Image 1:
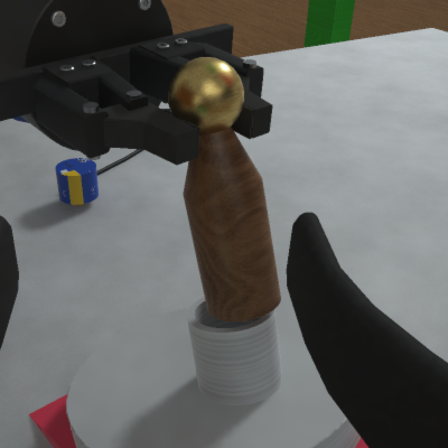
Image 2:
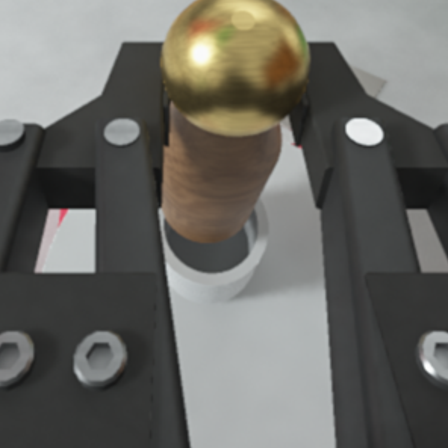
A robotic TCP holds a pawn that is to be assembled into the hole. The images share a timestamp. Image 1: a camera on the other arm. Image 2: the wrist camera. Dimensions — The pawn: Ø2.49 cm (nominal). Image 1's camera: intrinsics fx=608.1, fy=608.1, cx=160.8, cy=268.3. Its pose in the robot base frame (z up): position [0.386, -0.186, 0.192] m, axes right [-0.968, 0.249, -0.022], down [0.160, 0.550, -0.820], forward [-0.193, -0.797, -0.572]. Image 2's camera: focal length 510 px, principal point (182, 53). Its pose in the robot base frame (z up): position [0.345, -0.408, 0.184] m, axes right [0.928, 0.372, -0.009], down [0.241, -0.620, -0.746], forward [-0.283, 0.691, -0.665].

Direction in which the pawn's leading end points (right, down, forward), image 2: [-0.02, 0.53, 0.85]
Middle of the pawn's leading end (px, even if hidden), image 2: (206, 194)
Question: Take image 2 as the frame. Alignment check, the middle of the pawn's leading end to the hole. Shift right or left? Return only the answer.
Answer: Right
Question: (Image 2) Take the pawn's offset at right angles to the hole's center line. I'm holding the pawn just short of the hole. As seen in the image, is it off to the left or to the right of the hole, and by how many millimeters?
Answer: To the left, 2.0 mm
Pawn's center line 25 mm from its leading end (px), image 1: (231, 234)
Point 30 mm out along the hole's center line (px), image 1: (219, 228)
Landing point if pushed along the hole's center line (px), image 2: (205, 199)
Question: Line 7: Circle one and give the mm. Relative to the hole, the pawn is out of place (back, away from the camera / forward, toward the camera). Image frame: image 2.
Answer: Back, away from the camera, 6.2 mm
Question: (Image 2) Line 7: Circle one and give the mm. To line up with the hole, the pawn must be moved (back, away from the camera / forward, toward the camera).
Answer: Forward, toward the camera, 6.2 mm
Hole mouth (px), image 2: (210, 223)
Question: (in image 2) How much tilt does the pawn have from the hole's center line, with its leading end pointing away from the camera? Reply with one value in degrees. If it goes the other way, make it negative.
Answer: 2.2
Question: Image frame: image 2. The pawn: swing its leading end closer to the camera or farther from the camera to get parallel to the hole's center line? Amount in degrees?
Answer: 2.2° closer
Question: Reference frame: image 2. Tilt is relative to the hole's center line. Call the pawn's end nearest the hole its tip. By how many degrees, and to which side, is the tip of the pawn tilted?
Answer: 2.0° to the left
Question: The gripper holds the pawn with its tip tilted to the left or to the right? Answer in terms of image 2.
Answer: The tip is tilted to the left.
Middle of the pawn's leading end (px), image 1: (244, 303)
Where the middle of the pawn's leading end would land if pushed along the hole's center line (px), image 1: (245, 314)
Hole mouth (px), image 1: (230, 309)
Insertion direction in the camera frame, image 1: [0.17, 0.90, 0.40]
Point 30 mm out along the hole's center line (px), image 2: (216, 183)
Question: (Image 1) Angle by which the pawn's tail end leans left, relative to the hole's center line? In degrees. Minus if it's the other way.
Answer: 2.8
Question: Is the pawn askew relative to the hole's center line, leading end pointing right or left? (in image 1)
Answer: Right
